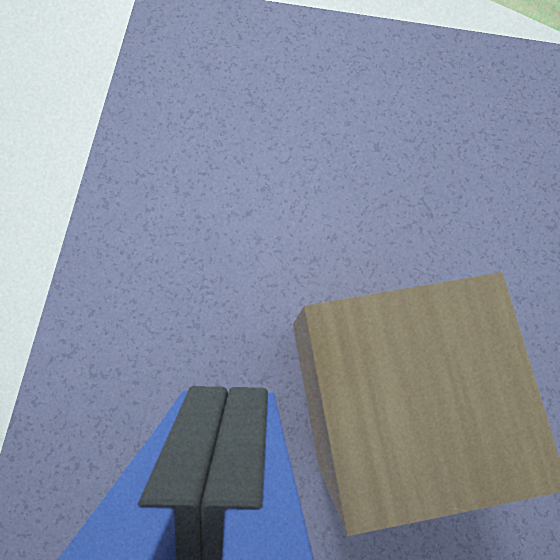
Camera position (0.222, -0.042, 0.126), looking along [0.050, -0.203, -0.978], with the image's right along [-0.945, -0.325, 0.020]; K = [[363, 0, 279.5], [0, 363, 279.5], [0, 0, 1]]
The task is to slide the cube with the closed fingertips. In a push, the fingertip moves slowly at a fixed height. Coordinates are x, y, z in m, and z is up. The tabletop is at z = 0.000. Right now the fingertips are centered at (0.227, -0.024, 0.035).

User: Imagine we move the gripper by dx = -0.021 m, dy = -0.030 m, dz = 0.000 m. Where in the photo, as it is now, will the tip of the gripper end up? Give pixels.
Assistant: (348, 333)

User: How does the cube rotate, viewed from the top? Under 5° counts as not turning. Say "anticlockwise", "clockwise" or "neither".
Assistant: clockwise

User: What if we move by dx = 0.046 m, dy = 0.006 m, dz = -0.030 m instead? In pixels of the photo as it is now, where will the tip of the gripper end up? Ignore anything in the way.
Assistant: (98, 379)

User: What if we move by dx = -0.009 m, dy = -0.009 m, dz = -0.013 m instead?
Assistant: (278, 394)
